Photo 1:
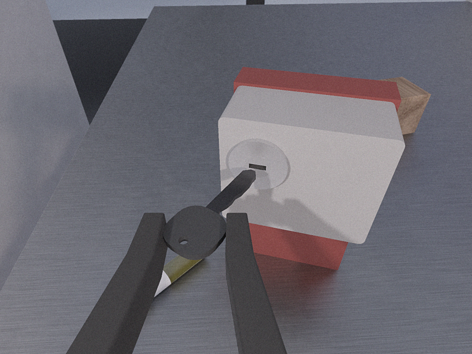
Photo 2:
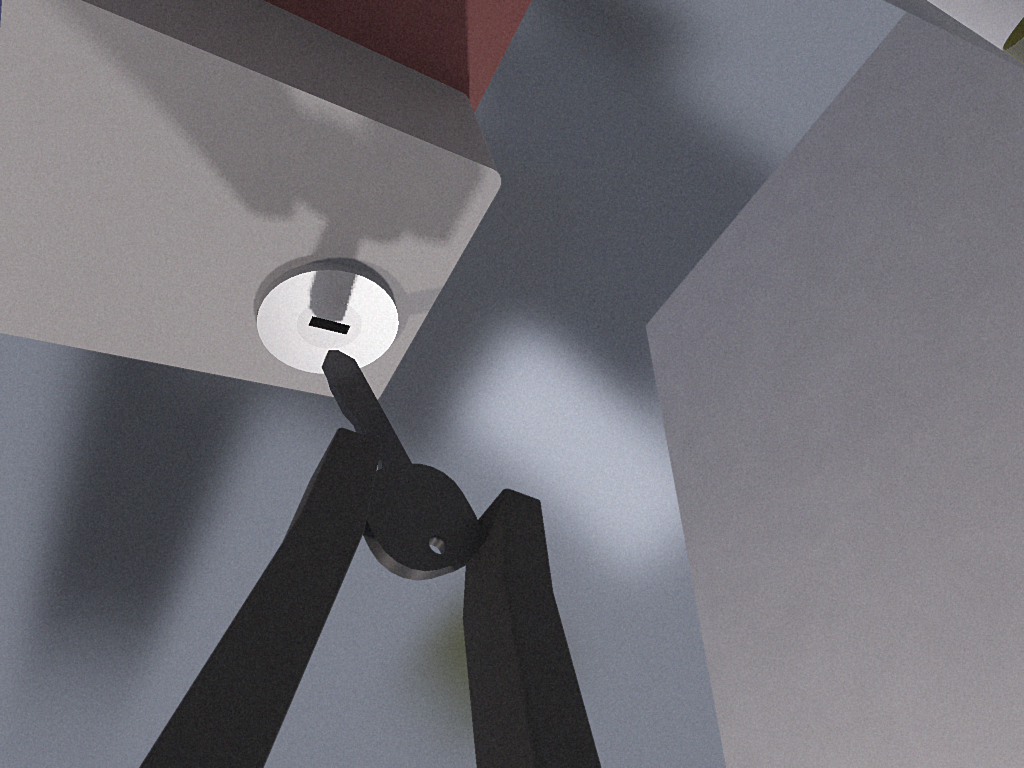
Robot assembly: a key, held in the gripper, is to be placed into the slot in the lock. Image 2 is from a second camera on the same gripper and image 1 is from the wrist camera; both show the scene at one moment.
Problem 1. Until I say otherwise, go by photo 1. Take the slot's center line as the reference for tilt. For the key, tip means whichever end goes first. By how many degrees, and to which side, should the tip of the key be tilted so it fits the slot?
19.2° to the left

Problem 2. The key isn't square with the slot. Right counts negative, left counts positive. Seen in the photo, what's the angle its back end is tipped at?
19.2°

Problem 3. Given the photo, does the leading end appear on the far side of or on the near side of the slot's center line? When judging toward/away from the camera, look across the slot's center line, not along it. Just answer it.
near side

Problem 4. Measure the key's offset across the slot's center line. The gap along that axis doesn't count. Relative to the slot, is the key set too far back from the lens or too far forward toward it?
Too far forward toward the lens, 1.9 mm.

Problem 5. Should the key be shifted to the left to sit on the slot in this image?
No

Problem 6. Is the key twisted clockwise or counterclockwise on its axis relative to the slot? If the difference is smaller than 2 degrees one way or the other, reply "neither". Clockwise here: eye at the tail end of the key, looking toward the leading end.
neither
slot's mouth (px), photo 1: [257, 166]
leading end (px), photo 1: [253, 172]
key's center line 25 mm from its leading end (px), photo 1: [223, 202]
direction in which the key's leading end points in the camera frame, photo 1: [0.56, -0.55, 0.62]
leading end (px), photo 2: [331, 353]
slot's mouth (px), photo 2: [329, 325]
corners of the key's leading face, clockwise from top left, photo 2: [328, 350], [338, 349], [334, 357], [324, 357]
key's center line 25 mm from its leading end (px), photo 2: [377, 439]
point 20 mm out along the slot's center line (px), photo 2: [333, 388]
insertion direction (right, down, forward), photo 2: [-0.22, -0.72, 0.66]
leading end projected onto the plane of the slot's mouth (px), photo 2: [330, 332]
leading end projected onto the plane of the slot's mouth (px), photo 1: [255, 163]

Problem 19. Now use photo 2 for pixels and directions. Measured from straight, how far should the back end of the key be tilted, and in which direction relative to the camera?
7.1°, toward the camera

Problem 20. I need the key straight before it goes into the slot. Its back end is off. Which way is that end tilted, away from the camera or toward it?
Away from the camera.

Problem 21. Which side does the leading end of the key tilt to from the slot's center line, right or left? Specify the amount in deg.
18.6 degrees left

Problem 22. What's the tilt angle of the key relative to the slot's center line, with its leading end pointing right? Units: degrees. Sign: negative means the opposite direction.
-18.6
